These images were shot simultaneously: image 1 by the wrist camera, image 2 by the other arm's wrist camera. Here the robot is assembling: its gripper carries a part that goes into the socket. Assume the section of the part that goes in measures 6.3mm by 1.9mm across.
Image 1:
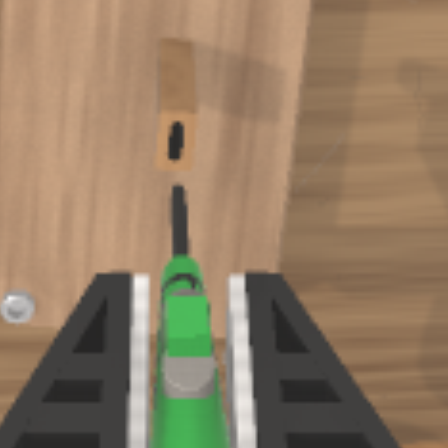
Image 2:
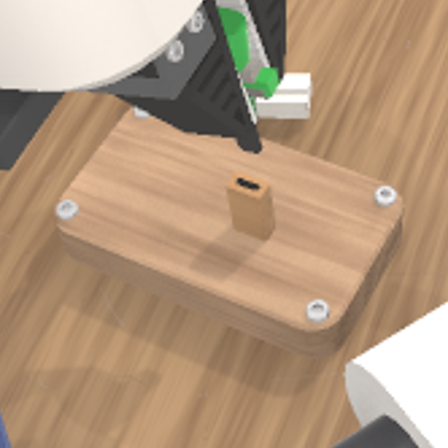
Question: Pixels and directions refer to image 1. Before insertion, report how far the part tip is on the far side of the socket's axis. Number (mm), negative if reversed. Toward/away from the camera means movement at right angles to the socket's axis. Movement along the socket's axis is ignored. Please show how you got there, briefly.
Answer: Image 1: tip at (178, 198), socket at (176, 141)
Image 2: tip at (251, 150), socket at (247, 184)
Let g be the gap along the axis, d the offset away from image 1's camera, and s the offset to the right in image 1
s ≈ 0.1 mm
In image 1 it looks 6.7 mm out along the axis: 0.62 g + 0.78 d = 6.7
In image 2 it looks 2.1 mm across the axis (right is positive): -0.86 d - 0.5 s = 2.1
Solving: g = 14.0 mm, d = -2.5 mm
=> -2.5

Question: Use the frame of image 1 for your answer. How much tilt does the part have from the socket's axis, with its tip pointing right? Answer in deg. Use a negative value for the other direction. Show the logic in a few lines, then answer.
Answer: Tip at (178, 198)
30 mm back along its center line: (189, 441)
If it were straight, that would be at (183, 418)
The difference has a component of 5.2 px right
At about 9.91 px/mm, that's 5.2 / 9.91 = 0.5 mm
Its back end leans asin(0.5 / 30) = 1° that way, so its tip points left
=> -1

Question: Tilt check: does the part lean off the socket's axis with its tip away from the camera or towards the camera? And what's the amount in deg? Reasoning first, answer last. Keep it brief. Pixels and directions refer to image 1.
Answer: Tip at (178, 198)
30 mm back along its center line: (189, 441)
If it were straight, that would be at (183, 418)
The difference has a component of 25.5 px away from the camera
At about 7.79 px/mm, that's 25.5 / 7.79 = 3.3 mm
Its back end leans asin(3.3 / 30) = 6° that way, so its tip points towards the camera
=> 6° towards

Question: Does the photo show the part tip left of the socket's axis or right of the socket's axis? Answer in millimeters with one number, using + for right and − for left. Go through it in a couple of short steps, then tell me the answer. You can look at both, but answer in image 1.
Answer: Tip at (178, 198), socket at (176, 141)
Gap along the axis ≈ 13.8 mm
Pushed straight in, it lands at (176, 126)
Its miss has a component of 0.7 px right
Scale that way ≈ 7.03 px/mm
Offset = 0.7 / 7.03 = 0.1 mm
=> 0.1

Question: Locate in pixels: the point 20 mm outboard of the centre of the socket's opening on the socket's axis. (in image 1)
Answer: (178, 252)

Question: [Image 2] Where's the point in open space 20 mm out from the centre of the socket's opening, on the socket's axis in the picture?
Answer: (239, 129)

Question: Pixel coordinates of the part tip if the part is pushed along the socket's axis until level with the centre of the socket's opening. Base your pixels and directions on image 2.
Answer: (256, 187)

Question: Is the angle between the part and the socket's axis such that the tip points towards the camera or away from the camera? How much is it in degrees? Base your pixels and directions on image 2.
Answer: Unclear from this view: probably between 22° towards and 8° away. A closer look or another angle would help.
